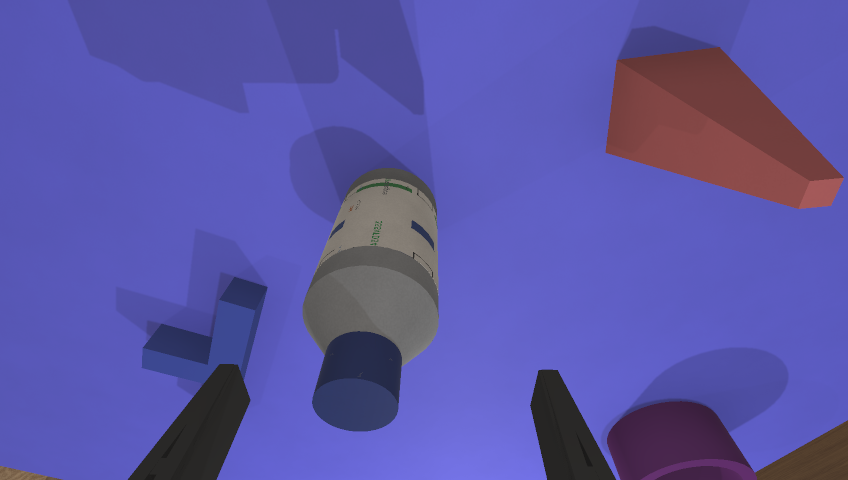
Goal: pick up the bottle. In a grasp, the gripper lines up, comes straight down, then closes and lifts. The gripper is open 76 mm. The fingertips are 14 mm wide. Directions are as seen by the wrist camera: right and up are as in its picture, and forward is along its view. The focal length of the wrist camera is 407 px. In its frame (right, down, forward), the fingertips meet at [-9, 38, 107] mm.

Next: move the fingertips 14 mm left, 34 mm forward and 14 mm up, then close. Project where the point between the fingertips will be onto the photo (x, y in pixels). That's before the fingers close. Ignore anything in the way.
[357, 309]

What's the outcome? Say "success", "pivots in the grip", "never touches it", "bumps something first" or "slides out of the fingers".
slides out of the fingers

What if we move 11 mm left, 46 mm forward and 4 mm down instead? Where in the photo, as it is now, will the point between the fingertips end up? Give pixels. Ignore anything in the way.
[370, 351]

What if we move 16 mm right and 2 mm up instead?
[450, 377]

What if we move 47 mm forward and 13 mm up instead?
[399, 305]
